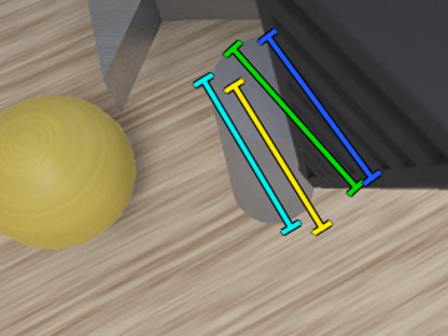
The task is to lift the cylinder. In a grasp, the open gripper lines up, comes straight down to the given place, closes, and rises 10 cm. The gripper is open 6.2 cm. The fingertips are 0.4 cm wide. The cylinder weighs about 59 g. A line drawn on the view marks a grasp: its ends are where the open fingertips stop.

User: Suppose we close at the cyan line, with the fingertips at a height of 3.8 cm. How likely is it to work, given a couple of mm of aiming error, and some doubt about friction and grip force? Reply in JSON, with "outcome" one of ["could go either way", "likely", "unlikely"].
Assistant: {"outcome": "likely"}
